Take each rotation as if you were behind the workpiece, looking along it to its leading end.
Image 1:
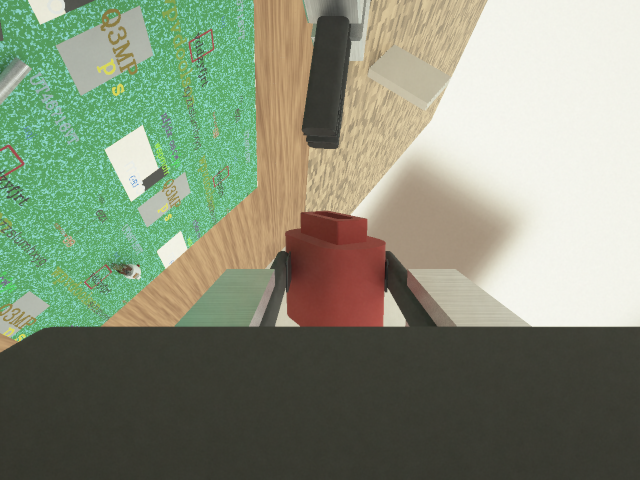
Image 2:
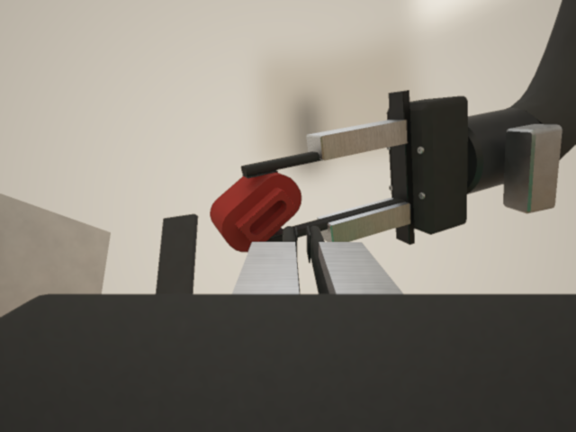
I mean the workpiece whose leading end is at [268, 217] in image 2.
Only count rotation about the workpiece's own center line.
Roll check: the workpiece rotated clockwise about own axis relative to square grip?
yes
